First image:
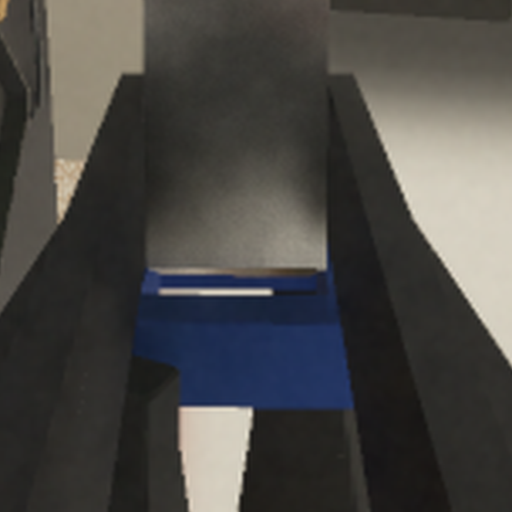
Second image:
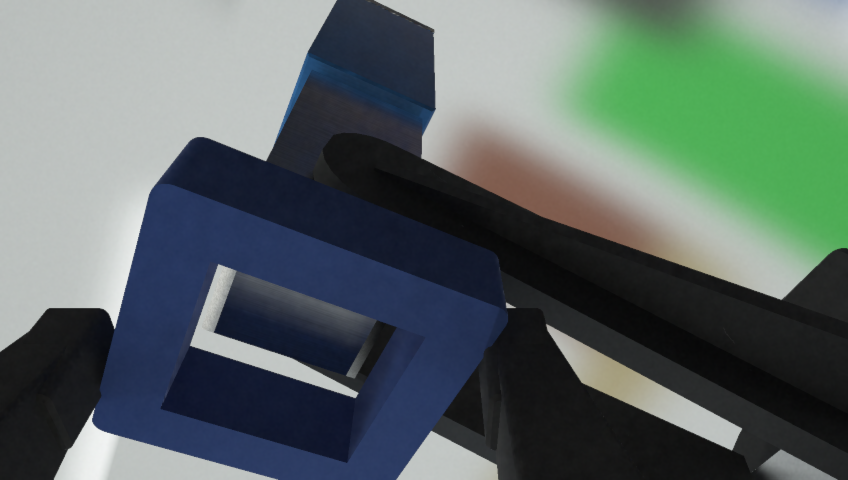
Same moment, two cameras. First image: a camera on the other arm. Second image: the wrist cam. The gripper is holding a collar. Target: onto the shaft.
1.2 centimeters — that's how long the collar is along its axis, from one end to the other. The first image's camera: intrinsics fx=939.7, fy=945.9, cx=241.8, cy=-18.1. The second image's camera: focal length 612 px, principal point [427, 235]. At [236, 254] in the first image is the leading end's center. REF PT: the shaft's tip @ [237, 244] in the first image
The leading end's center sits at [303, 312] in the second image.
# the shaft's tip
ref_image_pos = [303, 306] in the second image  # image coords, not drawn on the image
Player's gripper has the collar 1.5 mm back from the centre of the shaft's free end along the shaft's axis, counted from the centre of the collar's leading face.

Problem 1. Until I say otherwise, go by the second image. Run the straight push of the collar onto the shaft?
Yes. It's lined up and straight, so guide it straight on.
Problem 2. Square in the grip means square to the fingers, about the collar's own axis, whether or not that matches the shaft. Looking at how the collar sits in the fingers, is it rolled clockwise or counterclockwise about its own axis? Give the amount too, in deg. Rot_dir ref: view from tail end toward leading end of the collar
25.2° clockwise
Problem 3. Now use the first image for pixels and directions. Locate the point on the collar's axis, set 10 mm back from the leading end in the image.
[236, 317]
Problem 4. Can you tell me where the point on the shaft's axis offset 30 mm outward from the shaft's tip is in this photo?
[237, 430]
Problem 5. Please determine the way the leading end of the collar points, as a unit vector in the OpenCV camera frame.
[0.00, -0.99, -0.13]
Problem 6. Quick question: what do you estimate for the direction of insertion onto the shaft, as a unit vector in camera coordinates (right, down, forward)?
[0.00, -0.99, -0.13]
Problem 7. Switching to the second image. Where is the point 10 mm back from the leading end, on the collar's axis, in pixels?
[289, 364]
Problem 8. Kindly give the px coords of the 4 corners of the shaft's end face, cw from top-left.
[253, 224], [400, 278], [345, 375], [213, 332]
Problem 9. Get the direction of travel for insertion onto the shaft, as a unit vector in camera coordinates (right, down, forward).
[0.00, -0.54, 0.84]
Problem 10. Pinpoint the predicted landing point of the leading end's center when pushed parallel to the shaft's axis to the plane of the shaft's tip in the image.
[305, 306]
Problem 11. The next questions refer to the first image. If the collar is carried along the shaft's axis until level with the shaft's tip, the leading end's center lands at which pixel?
[236, 245]
